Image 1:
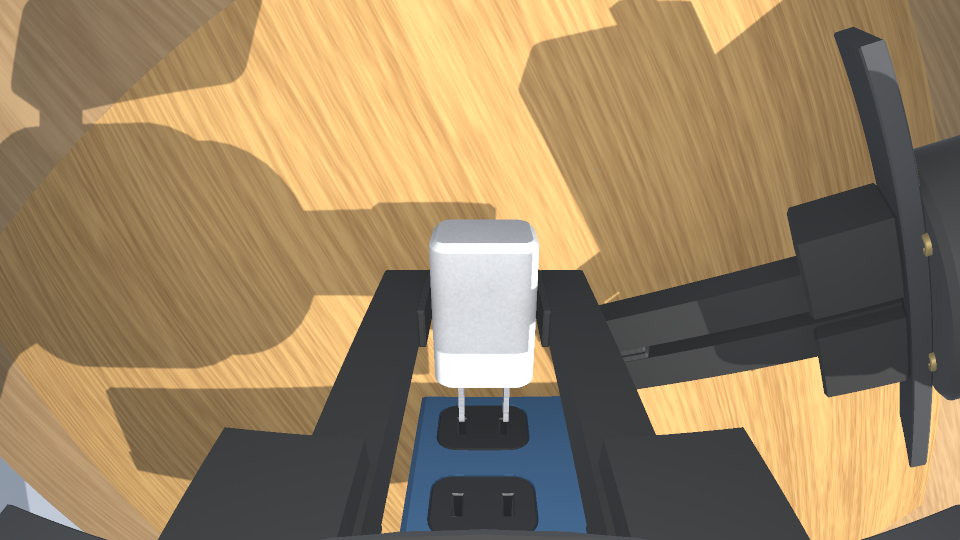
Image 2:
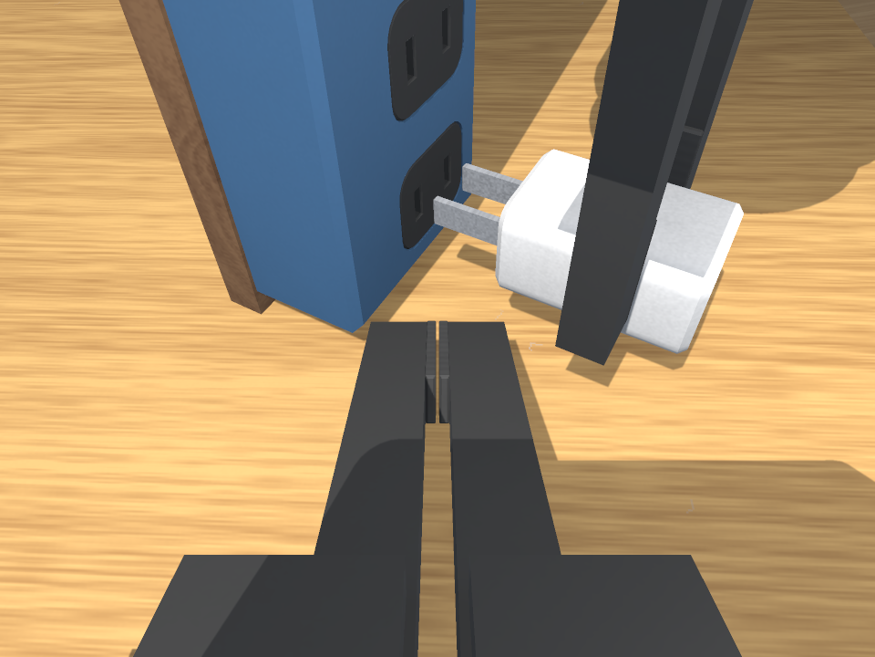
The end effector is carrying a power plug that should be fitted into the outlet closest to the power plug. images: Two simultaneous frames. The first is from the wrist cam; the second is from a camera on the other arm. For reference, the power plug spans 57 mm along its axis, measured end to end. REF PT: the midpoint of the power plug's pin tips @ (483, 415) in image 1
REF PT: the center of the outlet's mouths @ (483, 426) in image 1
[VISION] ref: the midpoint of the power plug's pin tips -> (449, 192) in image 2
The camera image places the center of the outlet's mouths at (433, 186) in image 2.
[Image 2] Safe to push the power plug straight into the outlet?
Yes. It's lined up and straight, so slide it straight in.
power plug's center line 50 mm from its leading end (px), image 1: (484, 256)
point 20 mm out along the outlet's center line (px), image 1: (482, 370)
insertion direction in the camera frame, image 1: [0.00, 0.92, 0.39]
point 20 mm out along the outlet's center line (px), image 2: (517, 215)
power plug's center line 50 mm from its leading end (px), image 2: (680, 270)
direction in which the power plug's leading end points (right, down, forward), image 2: [-0.87, -0.36, 0.33]
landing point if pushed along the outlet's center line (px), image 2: (433, 187)
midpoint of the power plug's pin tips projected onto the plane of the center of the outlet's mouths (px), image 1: (483, 426)
